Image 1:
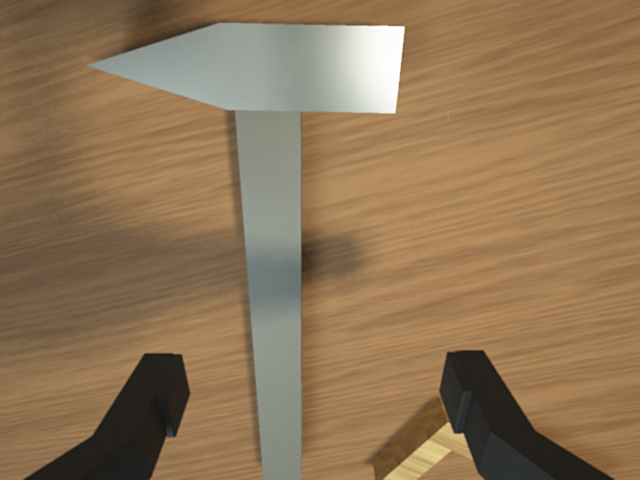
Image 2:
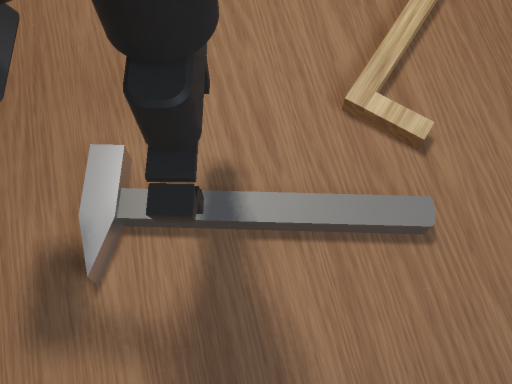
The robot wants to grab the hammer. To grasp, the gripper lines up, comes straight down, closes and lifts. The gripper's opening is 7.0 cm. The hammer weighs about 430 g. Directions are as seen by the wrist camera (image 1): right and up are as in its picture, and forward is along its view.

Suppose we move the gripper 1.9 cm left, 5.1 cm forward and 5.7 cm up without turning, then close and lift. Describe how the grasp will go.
It's held firmly, and lifts cleanly.

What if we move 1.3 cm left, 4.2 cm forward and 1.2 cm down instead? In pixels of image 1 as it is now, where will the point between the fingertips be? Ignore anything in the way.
(281, 368)

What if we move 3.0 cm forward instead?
(316, 343)

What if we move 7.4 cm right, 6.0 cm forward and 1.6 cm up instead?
(490, 286)

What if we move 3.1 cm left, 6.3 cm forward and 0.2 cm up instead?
(245, 319)

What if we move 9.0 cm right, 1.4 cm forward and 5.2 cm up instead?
(607, 188)

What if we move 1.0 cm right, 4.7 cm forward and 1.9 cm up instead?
(341, 283)

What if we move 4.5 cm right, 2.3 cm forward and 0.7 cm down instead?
(450, 371)
